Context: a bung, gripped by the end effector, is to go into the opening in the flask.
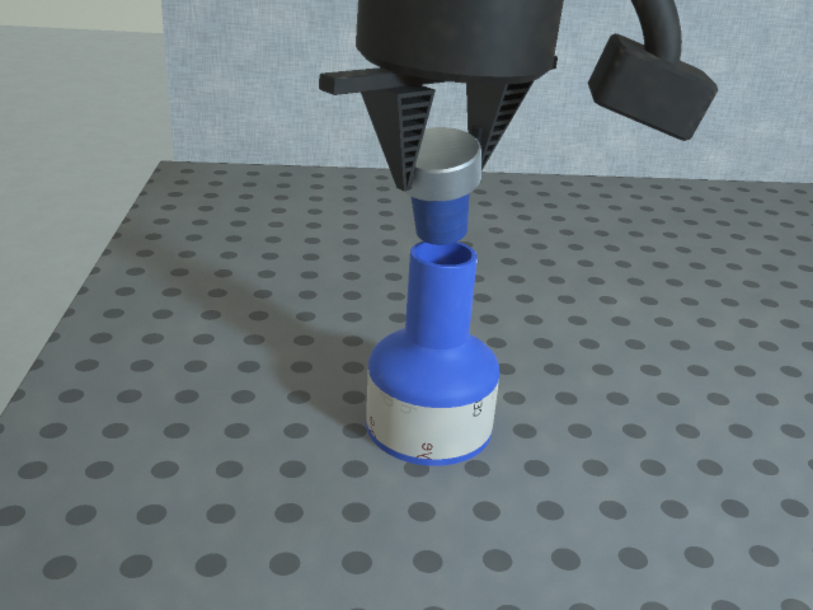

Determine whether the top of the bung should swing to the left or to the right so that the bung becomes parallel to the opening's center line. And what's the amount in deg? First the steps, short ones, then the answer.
Leading end at (441, 229)
30 mm back along its center line: (439, 172)
If it were straight, that would be at (447, 165)
The difference has a component of 7.3 px to the left
At about 2.33 px/mm, that's 7.3 / 2.33 = 3.1 mm
Its top leans asin(3.1 / 30) = 6° that way, so its leading end points to the right
Answer: Right, 6 deg

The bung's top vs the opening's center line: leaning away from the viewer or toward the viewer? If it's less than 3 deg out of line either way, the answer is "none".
Toward

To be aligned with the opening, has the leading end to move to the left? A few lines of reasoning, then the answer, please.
Leading end at (441, 229), opening at (443, 252)
Gap along the axis ≈ 10.3 mm
Pushed straight in, it lands at (439, 250)
Its miss has a component of 4.0 px to the left
Scale that way ≈ 2.2 px/mm
Offset = 4.0 / 2.2 = 1.8 mm
Answer: No

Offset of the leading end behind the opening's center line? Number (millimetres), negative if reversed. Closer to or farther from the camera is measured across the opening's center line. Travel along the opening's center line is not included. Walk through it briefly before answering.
Leading end at (441, 229), opening at (443, 252)
Gap along the axis ≈ 10.3 mm
Pushed straight in, it lands at (439, 250)
Its miss has a component of 2.2 px away from the viewer
Scale that way ≈ 0.91 px/mm
Offset = 2.2 / 0.91 = 2.4 mm
Answer: 2.4
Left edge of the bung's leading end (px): (415, 229)
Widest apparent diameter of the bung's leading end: 52 px
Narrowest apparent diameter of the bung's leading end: 31 px
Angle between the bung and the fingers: 17 deg
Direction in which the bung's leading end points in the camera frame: [0.06, 0.75, 0.66]
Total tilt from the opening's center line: 15 deg
